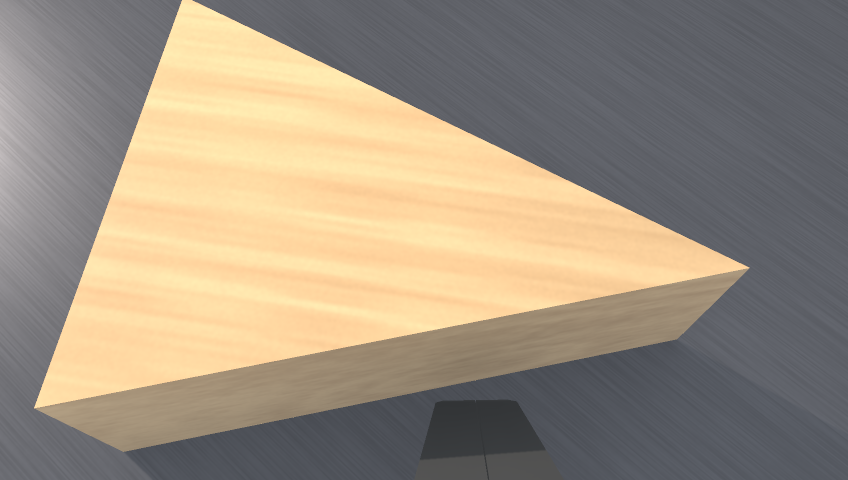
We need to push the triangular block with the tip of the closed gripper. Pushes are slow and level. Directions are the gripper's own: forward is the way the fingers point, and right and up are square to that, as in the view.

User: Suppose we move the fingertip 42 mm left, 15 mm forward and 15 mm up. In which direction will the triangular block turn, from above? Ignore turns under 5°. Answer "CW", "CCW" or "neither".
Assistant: CW

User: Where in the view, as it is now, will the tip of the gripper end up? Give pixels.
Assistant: (231, 293)

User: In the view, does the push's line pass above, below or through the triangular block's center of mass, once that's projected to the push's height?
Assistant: Below it

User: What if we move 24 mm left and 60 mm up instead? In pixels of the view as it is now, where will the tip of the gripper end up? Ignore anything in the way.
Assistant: (308, 34)

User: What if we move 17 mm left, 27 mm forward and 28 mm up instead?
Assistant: (376, 201)
